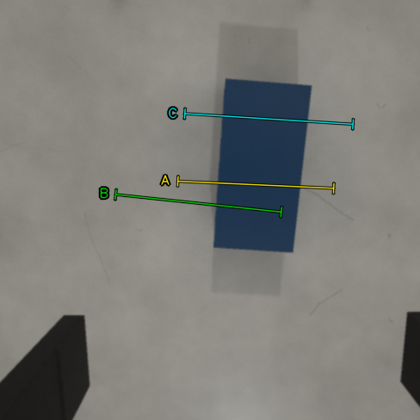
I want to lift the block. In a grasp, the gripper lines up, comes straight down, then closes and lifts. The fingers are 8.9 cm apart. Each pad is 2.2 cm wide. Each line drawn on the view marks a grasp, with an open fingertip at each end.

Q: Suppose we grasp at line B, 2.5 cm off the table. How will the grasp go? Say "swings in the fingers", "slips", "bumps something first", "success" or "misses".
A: bumps something first
